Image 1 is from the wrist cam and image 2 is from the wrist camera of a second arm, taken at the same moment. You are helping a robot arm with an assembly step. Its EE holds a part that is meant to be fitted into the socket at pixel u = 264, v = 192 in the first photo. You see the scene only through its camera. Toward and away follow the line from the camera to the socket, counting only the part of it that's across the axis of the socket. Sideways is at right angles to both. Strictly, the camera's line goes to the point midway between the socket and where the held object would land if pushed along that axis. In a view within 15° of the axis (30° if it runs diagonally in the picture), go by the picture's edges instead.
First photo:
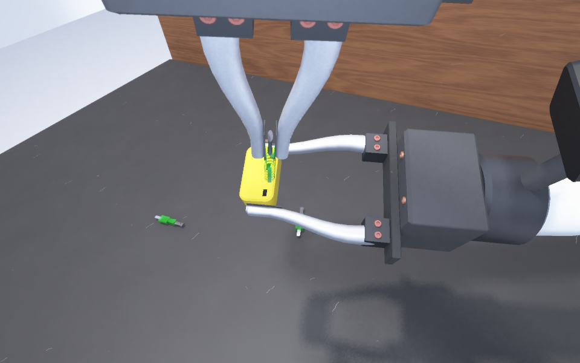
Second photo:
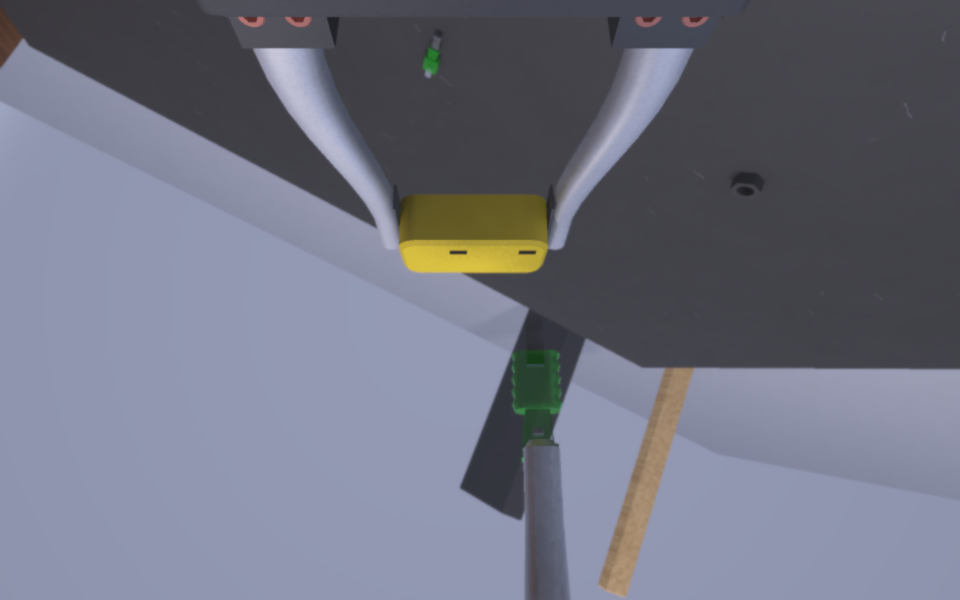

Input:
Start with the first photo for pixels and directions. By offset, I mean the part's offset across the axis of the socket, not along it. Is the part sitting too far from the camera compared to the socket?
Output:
No
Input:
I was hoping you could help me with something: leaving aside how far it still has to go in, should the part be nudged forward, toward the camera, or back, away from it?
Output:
back
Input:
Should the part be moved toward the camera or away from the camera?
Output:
away from the camera
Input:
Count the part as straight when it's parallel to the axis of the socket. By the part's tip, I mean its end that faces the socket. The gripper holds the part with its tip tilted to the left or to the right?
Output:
The tip is tilted to the left.
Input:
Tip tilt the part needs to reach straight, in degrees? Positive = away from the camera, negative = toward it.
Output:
-4°
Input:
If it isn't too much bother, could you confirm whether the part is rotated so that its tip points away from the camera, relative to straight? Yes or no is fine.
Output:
Yes
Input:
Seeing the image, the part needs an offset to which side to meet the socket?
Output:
The left
